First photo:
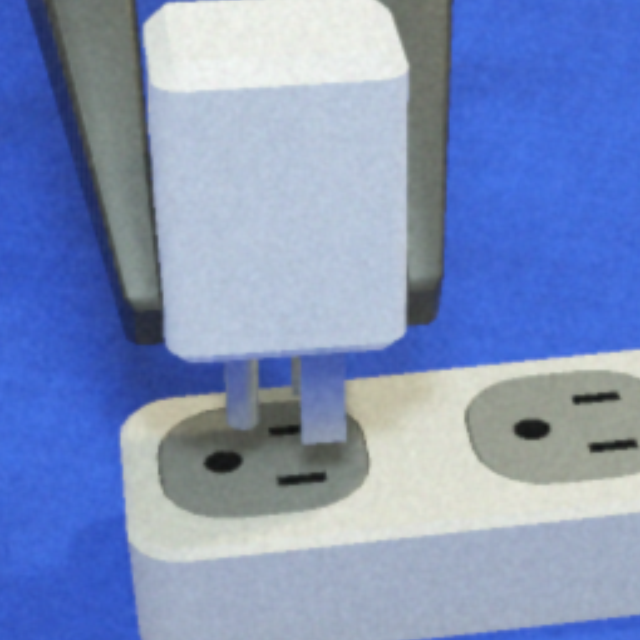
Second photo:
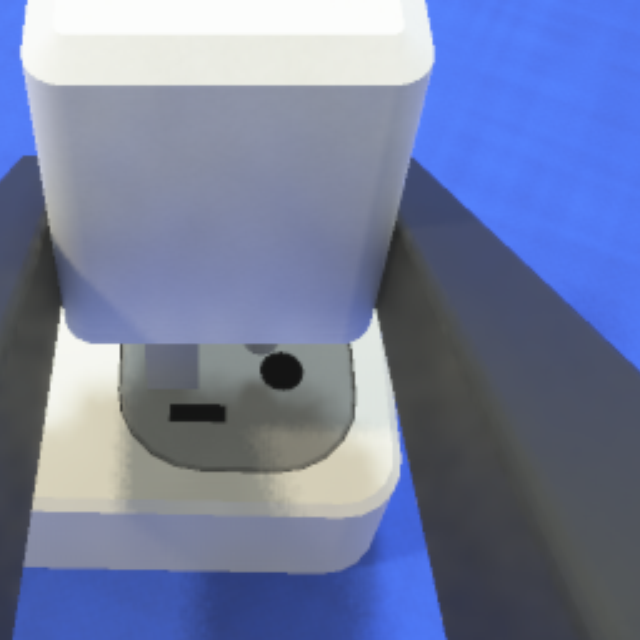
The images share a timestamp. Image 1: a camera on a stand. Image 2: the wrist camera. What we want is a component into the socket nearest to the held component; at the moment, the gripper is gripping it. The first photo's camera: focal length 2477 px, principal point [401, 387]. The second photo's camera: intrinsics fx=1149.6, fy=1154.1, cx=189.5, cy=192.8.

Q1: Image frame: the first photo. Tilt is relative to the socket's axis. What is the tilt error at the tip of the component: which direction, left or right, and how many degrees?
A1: Left, 2°

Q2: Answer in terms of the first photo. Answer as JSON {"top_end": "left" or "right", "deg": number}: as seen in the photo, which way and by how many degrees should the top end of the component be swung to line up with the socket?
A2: {"top_end": "left", "deg": 2}

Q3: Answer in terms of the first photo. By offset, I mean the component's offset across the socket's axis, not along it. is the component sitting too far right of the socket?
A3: yes

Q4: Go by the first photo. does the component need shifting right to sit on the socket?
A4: no

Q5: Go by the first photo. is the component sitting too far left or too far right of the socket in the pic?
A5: too far right
